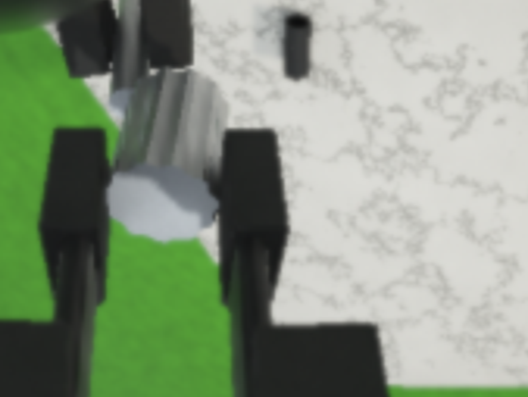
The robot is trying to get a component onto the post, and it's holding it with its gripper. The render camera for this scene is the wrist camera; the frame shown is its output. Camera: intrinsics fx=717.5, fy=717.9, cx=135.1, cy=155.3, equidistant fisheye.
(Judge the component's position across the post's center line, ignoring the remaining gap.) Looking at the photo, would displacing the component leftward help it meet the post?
Yes
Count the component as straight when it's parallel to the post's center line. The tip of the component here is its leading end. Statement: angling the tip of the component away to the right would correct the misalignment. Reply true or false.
false
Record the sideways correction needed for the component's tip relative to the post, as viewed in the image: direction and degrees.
Left, 7°
